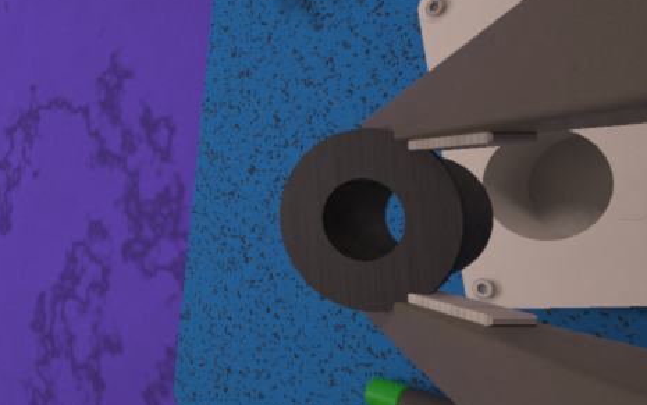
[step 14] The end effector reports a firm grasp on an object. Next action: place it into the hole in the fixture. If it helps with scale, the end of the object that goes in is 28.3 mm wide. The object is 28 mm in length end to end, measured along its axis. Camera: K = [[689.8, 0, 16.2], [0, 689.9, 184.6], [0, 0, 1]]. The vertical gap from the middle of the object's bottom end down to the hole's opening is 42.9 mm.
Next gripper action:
Swing the object's rear end 6° away from the camera, pivoting on its leading end. Move the object 8.6 mm up in the image and 5.3 mm towards the camera. Then push it straight in.
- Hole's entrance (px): [543, 184]
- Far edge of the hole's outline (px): [482, 183]
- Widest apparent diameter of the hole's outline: 131 px
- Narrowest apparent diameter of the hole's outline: 113 px
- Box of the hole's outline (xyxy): [482, 128, 613, 240]
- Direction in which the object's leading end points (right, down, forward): [0.81, 0.00, 0.58]
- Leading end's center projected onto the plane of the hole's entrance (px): [519, 216]
